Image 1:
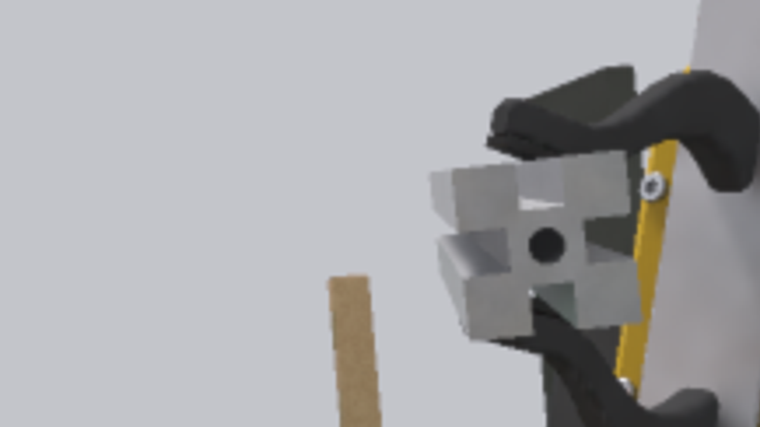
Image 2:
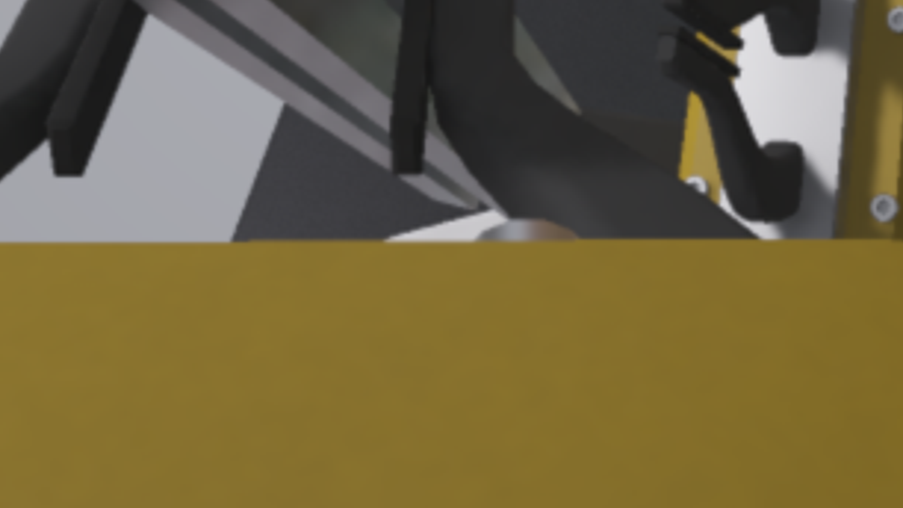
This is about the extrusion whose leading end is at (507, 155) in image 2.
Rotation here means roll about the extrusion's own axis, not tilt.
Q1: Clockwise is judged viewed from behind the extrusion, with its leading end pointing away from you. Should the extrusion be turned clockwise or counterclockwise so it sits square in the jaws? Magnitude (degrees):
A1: 16 degrees counterclockwise
